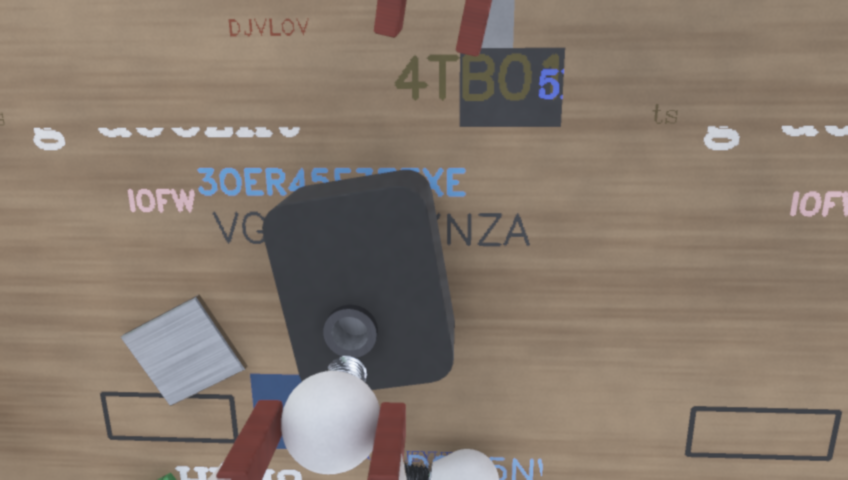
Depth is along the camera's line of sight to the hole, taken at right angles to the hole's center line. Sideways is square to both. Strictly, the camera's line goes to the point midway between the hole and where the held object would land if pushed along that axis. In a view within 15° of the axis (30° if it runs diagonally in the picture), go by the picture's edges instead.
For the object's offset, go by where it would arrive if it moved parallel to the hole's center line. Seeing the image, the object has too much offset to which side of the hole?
The right
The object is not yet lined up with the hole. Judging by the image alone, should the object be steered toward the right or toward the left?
Toward the left
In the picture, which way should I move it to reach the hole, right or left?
left
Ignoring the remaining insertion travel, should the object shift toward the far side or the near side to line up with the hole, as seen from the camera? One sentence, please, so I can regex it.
It should shift toward the far side.
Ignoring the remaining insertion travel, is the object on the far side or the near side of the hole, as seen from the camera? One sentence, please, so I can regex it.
It is on the near side.
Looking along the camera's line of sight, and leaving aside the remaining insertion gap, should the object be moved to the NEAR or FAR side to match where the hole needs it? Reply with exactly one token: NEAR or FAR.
FAR
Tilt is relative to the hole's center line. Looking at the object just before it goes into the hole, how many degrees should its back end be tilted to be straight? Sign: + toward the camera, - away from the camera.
-3.0°
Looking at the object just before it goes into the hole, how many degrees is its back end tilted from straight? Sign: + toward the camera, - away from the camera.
+3.0°
